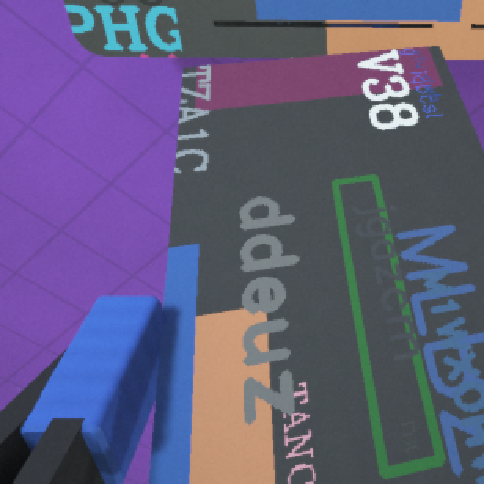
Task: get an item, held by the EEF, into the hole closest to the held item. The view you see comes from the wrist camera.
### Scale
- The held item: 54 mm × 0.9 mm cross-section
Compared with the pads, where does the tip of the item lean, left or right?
Left
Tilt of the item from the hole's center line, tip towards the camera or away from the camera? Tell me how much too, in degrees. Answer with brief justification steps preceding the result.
Tip at [316, 57]
50 mm back along its center line: [354, 274]
If it were straight, that would be at [282, 205]
The difference has a component of 71.5 px away from the camera
At about 5.51 px/mm, that's 71.5 / 5.51 = 13.0 mm
Its rear end leans asin(13.0 / 50) = 15° that way, so its tip points towards the camera
=> Towards, 15°
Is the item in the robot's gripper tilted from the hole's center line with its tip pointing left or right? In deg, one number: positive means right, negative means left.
-15
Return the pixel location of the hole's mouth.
[324, 24]
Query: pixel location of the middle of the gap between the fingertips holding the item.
[371, 325]
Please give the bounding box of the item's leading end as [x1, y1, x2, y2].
[190, 45, 432, 69]
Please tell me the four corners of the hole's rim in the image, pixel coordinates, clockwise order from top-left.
[217, 21], [429, 23], [428, 28], [218, 26]
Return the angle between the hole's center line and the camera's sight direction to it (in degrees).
19°
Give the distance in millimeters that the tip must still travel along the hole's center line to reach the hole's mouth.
21.1 mm
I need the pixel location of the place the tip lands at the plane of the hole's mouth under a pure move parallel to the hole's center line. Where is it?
[324, 24]
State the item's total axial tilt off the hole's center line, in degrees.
21°
